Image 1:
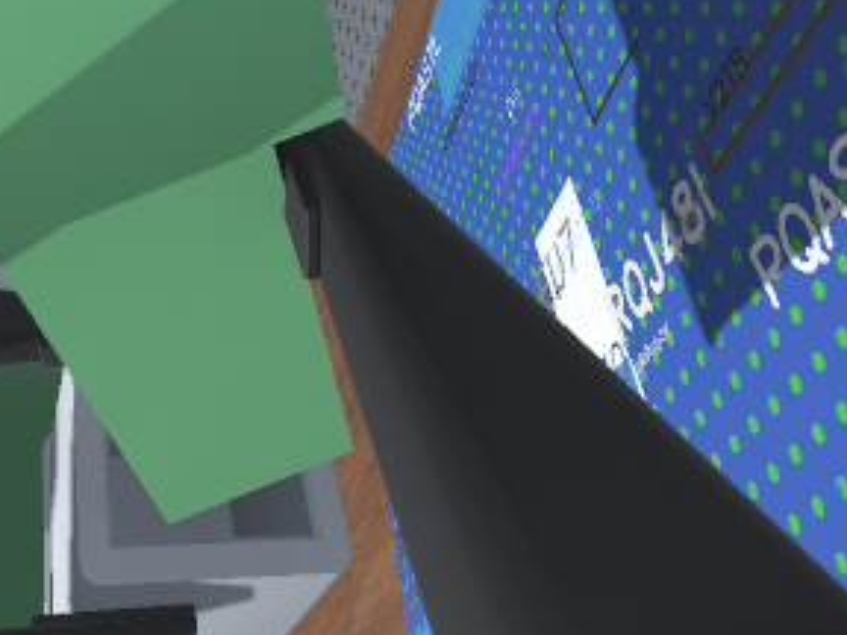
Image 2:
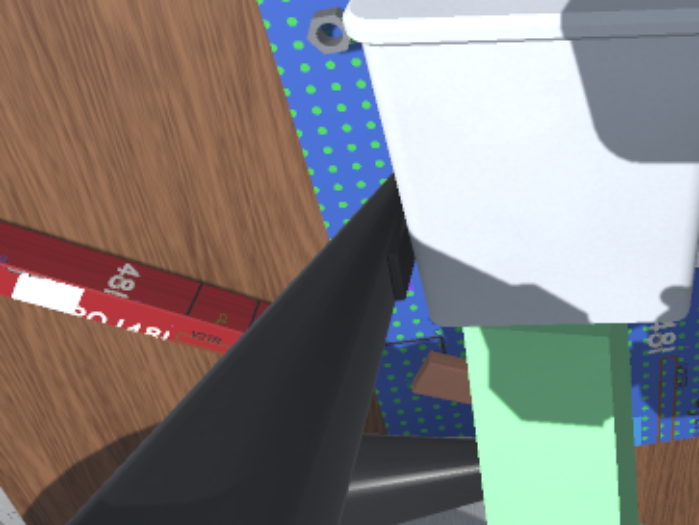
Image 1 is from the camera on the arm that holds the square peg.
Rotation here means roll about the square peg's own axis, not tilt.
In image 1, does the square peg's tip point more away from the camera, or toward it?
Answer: Away
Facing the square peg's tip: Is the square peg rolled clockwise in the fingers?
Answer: Yes
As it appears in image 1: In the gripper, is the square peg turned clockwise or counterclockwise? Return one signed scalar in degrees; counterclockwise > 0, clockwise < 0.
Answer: 11
